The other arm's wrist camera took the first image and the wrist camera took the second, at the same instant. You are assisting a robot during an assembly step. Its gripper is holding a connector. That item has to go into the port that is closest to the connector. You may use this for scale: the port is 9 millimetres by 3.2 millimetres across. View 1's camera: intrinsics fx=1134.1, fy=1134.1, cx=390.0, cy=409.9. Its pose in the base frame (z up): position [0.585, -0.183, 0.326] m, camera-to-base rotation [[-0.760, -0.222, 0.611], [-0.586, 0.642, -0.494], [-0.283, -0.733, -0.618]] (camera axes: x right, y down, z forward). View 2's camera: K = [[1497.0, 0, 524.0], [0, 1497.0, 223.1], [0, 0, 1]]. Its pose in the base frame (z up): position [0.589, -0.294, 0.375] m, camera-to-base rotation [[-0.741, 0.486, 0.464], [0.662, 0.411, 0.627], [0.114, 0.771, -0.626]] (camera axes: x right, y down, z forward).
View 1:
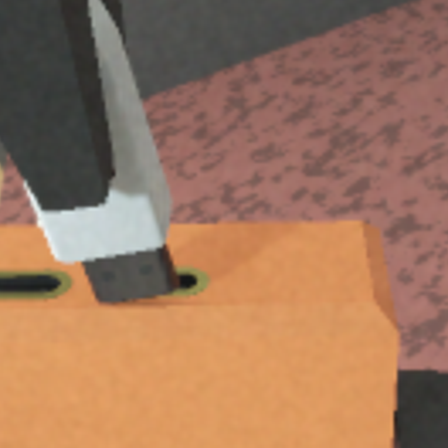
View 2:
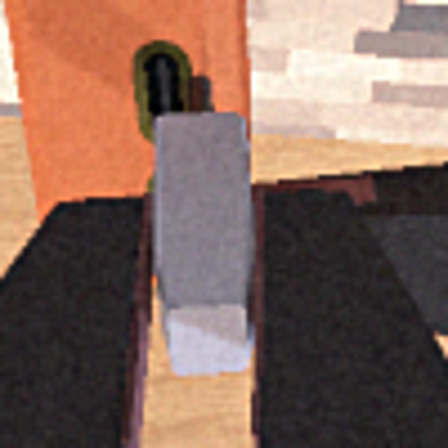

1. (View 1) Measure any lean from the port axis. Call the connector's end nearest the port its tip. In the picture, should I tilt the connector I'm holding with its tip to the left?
Yes

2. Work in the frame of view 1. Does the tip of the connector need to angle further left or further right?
Further left

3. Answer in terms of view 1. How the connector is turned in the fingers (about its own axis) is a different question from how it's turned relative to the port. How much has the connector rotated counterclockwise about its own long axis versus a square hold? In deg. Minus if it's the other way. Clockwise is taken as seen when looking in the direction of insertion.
-2.2

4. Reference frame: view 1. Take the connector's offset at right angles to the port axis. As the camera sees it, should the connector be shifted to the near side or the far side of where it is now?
the far side

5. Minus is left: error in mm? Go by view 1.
-1.4 mm

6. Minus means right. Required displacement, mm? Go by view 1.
-1.4 mm
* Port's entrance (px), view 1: [152, 282]
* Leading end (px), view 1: [138, 293]
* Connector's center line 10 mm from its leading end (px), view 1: [106, 205]
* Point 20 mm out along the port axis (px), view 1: [132, 91]
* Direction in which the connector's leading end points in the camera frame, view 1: [0.14, 0.73, 0.67]
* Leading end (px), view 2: [200, 107]
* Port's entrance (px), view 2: [164, 95]
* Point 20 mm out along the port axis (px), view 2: [153, 202]
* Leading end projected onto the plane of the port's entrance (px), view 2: [200, 103]
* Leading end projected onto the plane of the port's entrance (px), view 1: [139, 301]

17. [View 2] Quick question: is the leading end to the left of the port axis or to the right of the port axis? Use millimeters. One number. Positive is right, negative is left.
3.4

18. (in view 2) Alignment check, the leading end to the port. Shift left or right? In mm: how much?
Left, 3.4 mm

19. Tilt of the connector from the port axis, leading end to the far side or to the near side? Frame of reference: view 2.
Near side

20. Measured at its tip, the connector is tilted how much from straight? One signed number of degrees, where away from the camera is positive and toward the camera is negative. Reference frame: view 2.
-10.7°

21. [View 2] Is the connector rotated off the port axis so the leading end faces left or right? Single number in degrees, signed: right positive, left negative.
-3.6

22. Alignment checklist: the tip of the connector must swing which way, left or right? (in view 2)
right
